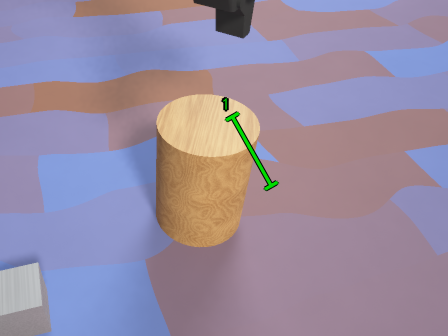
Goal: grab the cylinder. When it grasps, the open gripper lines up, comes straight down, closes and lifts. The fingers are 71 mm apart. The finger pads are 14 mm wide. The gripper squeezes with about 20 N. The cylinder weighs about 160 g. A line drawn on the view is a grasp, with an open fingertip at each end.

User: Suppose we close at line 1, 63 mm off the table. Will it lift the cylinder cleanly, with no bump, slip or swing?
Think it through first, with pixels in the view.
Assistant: Open fingertips: (232, 116) and (271, 185)
Way in: clear.
The fingers overlap it by 23 mm from their tips.
They meet a corner or a slope.
That's too steep for friction to hold.
Answer: No
